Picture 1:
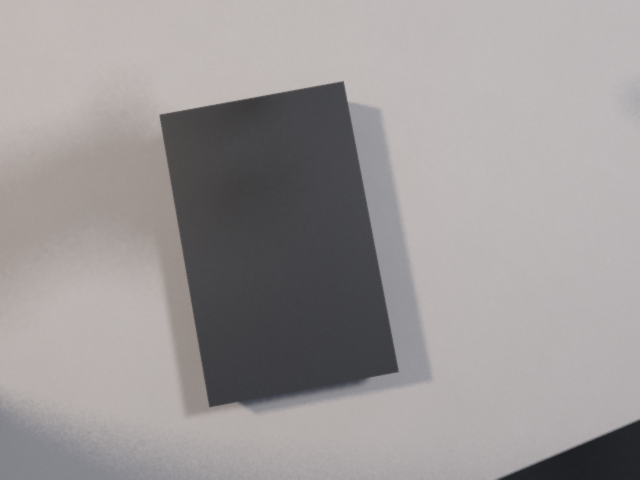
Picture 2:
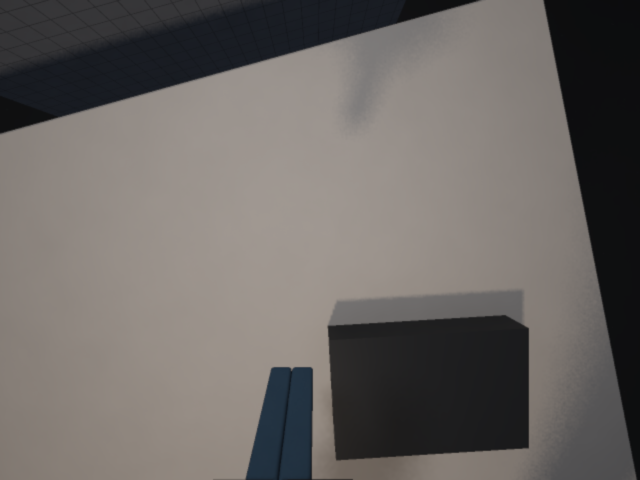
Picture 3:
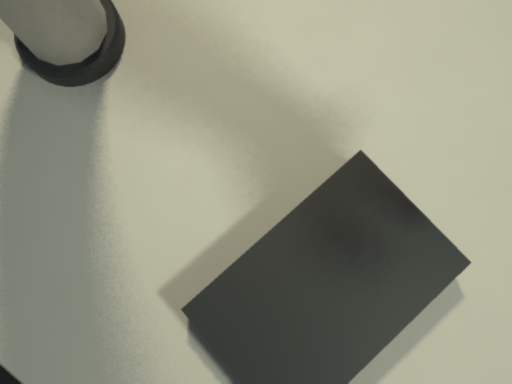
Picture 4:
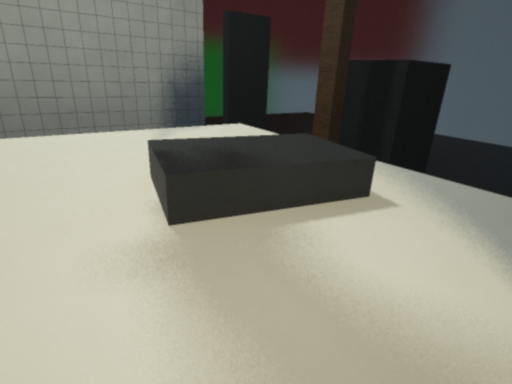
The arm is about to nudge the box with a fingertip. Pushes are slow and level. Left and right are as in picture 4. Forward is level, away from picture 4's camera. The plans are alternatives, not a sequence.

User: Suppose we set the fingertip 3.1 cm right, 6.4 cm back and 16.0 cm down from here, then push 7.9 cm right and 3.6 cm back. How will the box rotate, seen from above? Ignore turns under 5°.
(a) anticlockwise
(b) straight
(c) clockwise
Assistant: a

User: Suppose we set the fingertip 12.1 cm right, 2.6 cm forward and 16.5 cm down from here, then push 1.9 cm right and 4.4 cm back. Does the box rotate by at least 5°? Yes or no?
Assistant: Yes

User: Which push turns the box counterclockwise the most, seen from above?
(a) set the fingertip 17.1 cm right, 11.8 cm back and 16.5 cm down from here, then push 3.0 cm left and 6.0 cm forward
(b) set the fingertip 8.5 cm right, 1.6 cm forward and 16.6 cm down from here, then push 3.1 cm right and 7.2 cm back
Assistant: (b)
